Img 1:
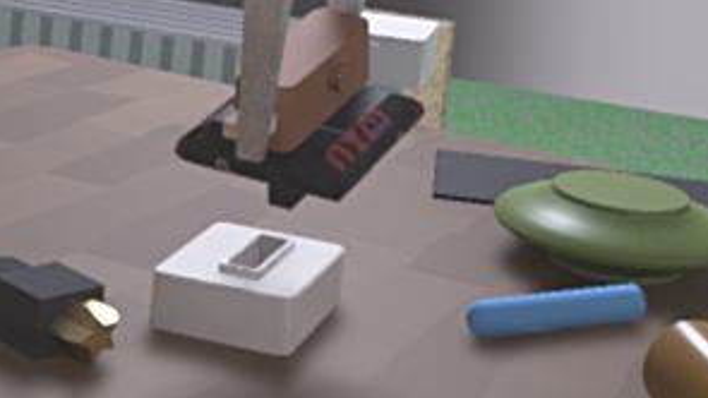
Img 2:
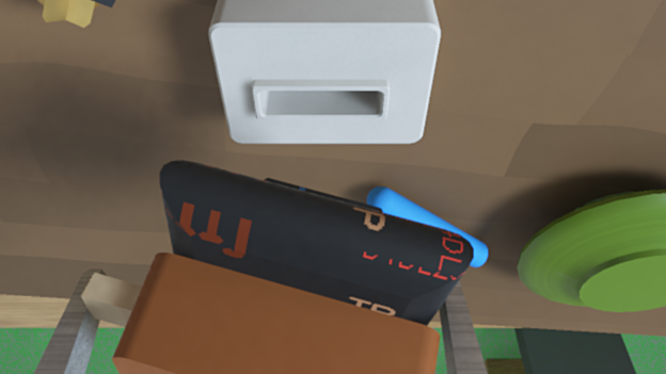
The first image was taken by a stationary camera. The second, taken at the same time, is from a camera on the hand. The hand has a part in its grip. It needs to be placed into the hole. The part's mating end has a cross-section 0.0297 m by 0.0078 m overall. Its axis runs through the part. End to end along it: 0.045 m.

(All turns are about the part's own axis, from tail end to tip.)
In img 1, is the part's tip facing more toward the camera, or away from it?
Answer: away
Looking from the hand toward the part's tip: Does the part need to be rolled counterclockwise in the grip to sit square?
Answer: yes
